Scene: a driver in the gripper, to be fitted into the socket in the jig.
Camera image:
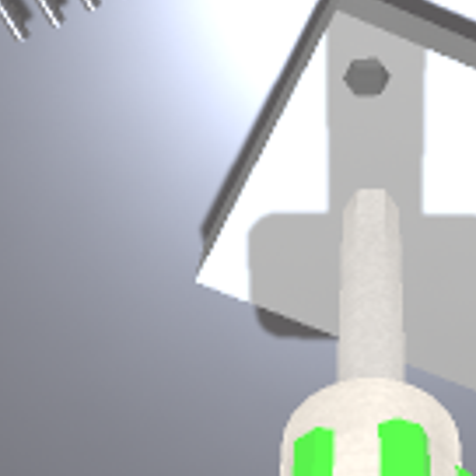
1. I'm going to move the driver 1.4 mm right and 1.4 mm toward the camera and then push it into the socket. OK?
Not yet. That move goes the wrong way. Twist the driver 3° counterclockwise, as seen from its rear end. Move the driver 1.4 mm left and 1.4 mm toward the camera. Then guide it straight in.
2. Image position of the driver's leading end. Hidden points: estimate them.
(371, 207)
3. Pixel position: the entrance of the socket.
(366, 77)
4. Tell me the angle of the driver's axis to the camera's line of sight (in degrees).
36
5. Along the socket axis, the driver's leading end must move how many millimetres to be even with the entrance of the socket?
39.0 mm
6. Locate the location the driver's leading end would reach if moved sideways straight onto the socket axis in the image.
(362, 200)
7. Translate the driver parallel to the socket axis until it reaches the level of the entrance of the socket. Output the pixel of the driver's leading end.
(373, 83)
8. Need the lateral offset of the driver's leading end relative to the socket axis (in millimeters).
1.9
